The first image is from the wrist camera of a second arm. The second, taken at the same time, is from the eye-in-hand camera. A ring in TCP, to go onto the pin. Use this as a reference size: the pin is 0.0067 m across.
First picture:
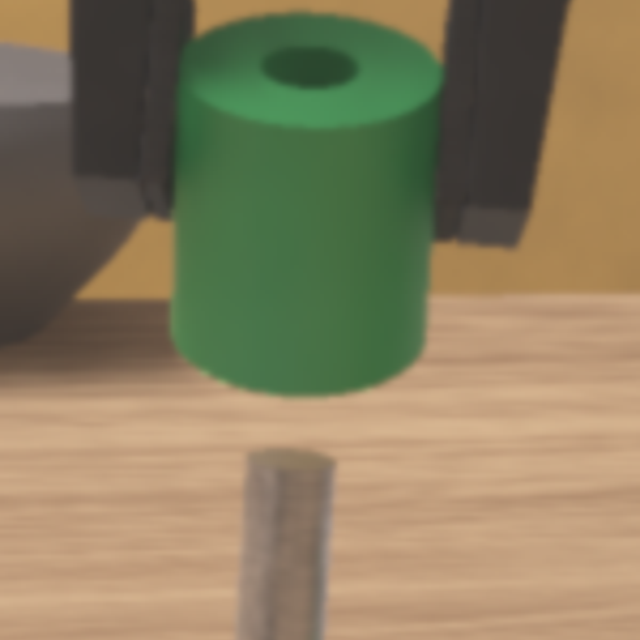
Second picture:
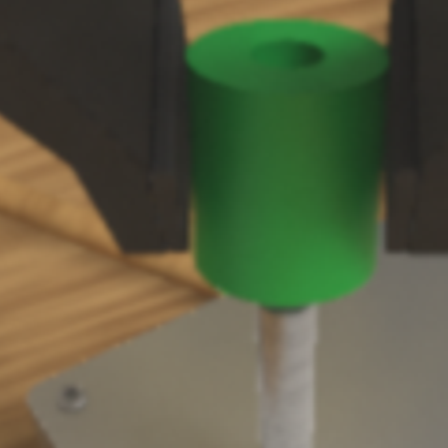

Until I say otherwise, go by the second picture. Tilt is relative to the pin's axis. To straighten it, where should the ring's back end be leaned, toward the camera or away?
It should be leaned toward the camera.
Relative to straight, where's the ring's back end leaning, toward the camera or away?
It's leaning away from the camera.
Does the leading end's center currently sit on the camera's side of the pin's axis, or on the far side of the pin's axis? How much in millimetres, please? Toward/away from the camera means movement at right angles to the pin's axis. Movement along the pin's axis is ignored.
camera's side, 2.9 mm
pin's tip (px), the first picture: [291, 458]
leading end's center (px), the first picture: [299, 334]
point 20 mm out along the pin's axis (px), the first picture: [308, 186]
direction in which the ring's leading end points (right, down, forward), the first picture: [-0.04, 0.92, 0.38]
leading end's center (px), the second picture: [285, 260]
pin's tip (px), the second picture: [285, 292]
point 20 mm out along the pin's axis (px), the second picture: [284, 159]
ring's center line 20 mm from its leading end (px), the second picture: [287, 72]
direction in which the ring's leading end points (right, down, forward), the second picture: [-0.03, 0.79, 0.61]
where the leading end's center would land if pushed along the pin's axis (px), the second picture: [285, 313]
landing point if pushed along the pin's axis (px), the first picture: [291, 450]
